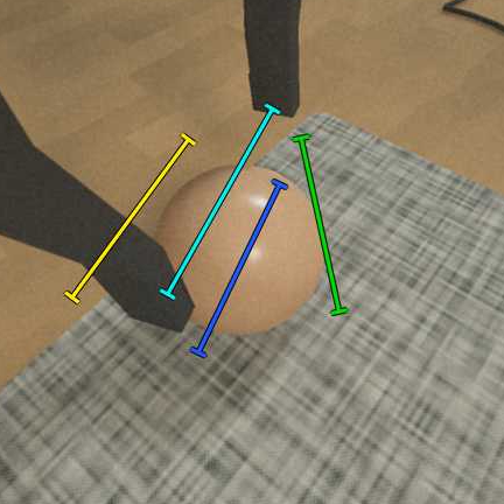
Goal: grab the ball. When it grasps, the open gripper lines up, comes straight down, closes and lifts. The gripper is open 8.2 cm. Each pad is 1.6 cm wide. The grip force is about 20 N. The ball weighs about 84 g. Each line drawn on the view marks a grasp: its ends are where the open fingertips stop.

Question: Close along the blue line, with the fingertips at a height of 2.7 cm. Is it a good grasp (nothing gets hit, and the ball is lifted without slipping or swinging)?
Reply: Yes.
